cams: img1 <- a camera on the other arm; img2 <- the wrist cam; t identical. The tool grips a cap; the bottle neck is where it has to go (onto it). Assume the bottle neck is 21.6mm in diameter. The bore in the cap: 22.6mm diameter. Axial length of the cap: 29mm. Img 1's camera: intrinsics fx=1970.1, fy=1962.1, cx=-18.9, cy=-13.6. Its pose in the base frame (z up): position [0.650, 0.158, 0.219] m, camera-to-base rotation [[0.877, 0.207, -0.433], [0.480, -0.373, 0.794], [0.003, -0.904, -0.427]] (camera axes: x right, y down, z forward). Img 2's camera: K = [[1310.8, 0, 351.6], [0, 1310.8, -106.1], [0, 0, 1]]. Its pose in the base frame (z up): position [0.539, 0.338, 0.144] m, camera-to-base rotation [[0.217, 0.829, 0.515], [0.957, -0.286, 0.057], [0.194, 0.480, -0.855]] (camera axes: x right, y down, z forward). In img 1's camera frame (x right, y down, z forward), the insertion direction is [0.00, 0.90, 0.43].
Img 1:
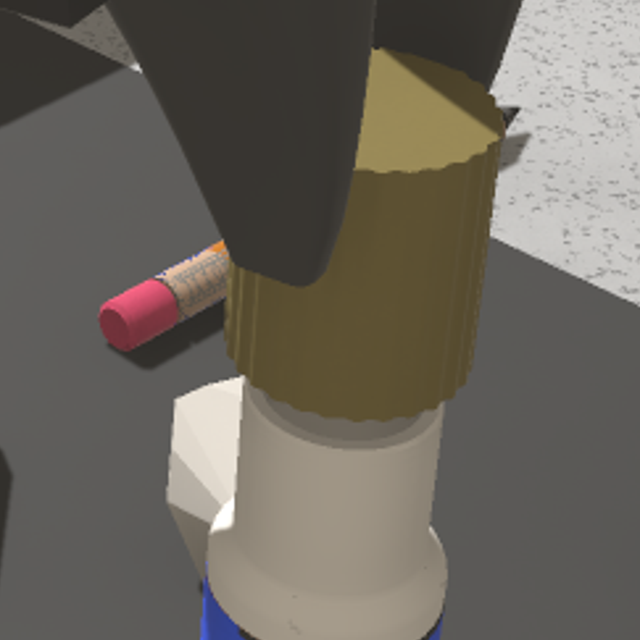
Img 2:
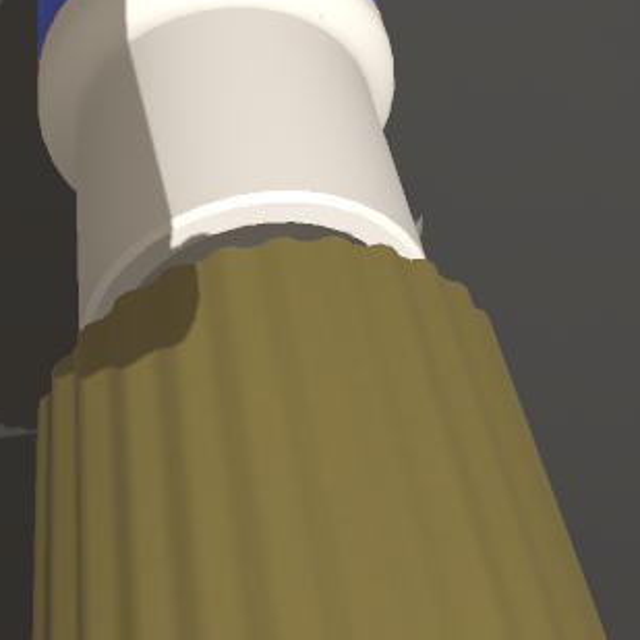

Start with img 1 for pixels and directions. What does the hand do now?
It's lined up and straight, so slide it straight on.
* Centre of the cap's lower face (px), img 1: (347, 345)
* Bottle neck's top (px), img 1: (343, 389)
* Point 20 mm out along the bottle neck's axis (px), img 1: (358, 233)
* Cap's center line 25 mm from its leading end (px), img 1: (366, 144)
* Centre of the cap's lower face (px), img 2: (275, 411)
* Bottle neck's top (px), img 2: (262, 333)
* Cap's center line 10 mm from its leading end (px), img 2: (303, 575)
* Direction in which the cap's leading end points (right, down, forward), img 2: [-0.19, -0.48, 0.86]
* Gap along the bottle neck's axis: 5.8 mm
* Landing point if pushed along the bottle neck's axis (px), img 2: (262, 333)
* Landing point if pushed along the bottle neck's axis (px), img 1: (342, 389)
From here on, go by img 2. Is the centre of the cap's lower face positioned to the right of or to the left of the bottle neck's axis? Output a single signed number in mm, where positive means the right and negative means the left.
0.0
